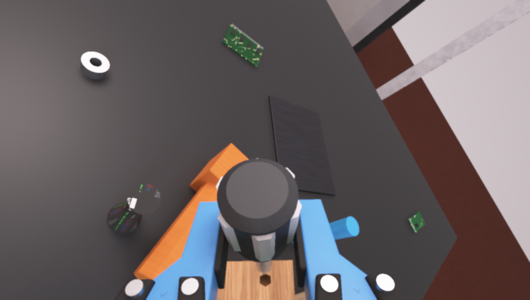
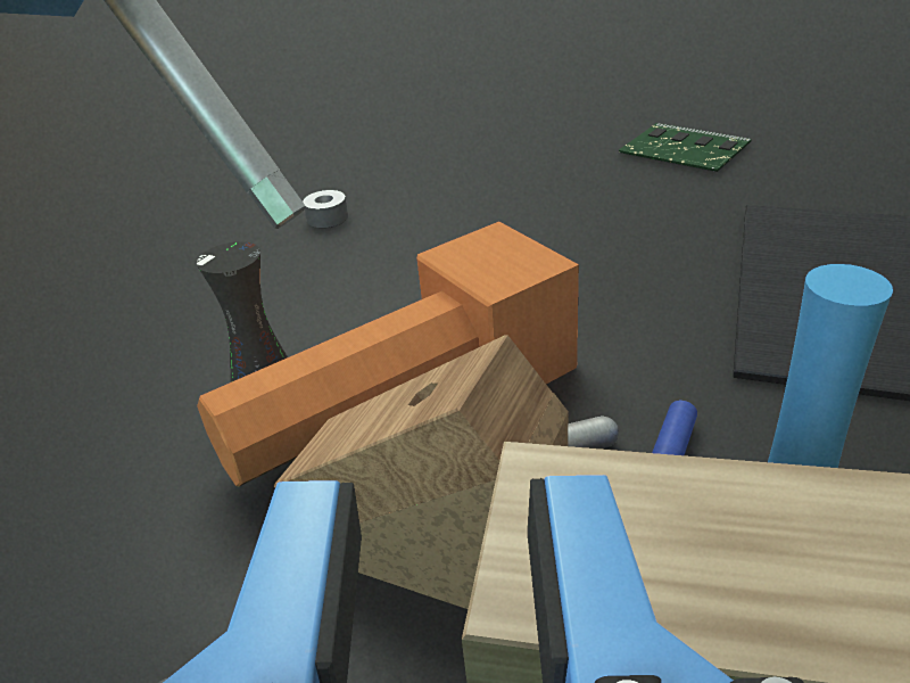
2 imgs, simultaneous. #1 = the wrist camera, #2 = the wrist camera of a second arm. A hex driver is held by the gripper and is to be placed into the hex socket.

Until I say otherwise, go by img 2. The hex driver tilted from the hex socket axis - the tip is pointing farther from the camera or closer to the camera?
closer

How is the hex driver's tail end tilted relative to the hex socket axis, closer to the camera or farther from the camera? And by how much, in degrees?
3° farther

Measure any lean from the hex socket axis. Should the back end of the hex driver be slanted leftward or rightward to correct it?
It should be slanted leftward.

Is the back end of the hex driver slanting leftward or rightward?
It slants rightward.

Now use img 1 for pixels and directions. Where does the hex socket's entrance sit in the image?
[265, 279]

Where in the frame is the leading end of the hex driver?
[264, 266]

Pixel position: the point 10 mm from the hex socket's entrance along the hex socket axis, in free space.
[265, 278]

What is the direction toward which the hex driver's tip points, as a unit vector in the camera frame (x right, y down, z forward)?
[0.02, 0.55, 0.84]

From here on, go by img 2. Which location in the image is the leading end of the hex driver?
[291, 218]

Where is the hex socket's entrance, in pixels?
[423, 394]

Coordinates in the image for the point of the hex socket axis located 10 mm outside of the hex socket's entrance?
[396, 362]

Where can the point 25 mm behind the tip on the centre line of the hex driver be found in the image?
[221, 124]

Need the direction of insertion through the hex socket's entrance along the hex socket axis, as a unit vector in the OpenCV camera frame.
[0.61, 0.76, 0.24]

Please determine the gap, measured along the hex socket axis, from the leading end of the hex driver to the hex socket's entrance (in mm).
50.5

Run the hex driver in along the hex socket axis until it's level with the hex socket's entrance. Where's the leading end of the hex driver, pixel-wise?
[429, 386]

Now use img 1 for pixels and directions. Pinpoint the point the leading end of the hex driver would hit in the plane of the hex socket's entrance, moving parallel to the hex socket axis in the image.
[265, 274]
